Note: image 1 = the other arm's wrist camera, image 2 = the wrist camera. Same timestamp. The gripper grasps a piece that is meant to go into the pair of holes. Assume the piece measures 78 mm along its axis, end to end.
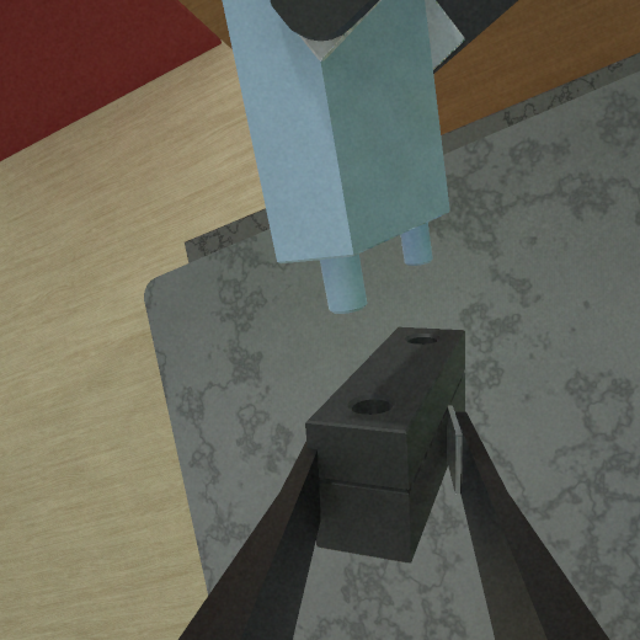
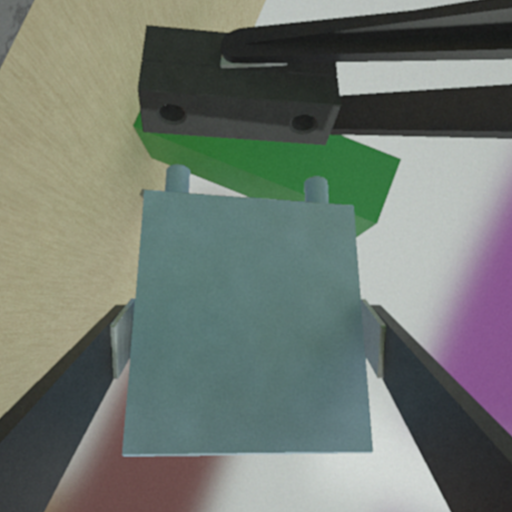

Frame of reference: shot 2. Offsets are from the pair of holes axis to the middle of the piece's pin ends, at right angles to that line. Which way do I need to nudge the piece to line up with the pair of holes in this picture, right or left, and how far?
Left, 3.3 mm
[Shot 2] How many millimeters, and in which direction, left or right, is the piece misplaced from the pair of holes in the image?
3.3 mm, right
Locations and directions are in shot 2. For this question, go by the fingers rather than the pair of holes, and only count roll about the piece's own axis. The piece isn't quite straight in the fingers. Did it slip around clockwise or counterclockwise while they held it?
It slipped around clockwise, 10 degrees.
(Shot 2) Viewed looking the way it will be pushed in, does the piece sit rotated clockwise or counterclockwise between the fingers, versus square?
clockwise
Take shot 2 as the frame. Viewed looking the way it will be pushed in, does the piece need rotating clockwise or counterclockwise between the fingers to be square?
counterclockwise
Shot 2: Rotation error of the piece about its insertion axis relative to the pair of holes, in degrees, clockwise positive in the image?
+4
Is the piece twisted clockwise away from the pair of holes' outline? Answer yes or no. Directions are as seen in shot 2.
Yes
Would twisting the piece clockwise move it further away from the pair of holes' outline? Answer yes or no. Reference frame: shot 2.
Yes
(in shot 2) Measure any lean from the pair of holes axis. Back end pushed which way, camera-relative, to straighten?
Toward the camera.
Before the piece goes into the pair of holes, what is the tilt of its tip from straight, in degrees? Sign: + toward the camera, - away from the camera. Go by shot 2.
+6°
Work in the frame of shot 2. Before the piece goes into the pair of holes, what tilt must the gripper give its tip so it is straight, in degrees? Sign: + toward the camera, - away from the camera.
-6°
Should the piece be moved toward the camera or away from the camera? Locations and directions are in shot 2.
toward the camera
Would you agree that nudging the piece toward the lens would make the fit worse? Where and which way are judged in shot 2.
No
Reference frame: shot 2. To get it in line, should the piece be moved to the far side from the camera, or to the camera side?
To the camera side, 1.2 mm.
